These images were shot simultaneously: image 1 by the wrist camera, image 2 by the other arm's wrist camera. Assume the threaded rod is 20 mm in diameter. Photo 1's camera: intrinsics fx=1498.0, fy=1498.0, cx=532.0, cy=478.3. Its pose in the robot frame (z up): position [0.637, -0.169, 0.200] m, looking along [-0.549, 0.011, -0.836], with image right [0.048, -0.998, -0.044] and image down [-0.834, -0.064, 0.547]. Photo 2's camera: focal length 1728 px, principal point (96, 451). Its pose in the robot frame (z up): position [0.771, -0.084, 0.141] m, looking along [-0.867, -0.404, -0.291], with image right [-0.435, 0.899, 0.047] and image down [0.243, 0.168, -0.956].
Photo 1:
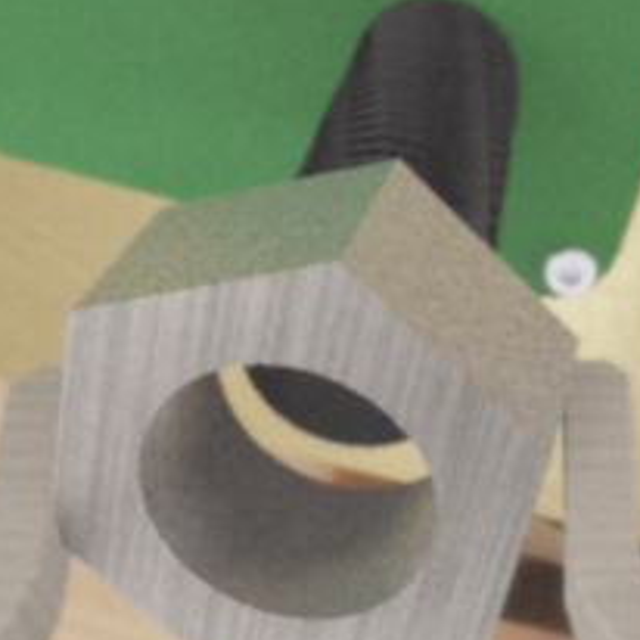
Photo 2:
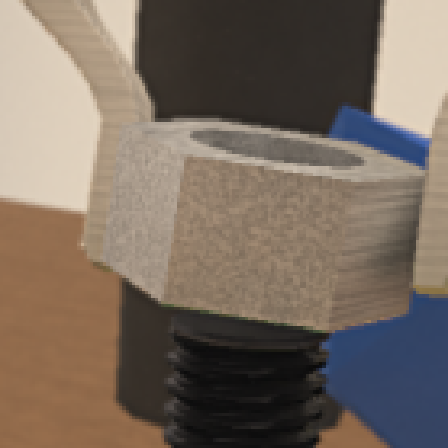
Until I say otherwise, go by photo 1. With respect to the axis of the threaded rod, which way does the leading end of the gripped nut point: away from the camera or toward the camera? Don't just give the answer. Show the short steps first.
If it were straight, the gripped nut would be seen about 31° from end-on
It's seen about 33° from end-on
Its back end leans 33 - 31 = 2° away from the camera, so its leading end points toward the camera
=> toward
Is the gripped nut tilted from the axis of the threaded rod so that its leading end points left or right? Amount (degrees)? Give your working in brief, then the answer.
Leading end at (348, 375)
10 mm back along its center line: (314, 444)
If it were straight, that would be at (327, 444)
The difference has a component of 13.1 px left
At about 14.19 px/mm, that's 13.1 / 14.19 = 0.9 mm
Its back end leans asin(0.9 / 10) = 5° that way, so its leading end points right
=> 5° right
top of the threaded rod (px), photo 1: (355, 348)
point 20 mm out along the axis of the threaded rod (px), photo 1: (313, 489)
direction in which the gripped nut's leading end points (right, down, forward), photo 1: [0.14, -0.55, 0.83]
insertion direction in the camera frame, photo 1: [0.04, -0.55, 0.84]
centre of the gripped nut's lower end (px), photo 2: (252, 288)
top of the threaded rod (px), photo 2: (250, 321)
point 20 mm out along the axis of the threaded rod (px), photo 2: (262, 154)
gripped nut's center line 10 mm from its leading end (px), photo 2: (267, 207)
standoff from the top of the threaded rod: 4.0 mm
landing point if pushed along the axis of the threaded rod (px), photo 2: (250, 321)
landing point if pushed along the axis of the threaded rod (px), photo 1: (356, 350)
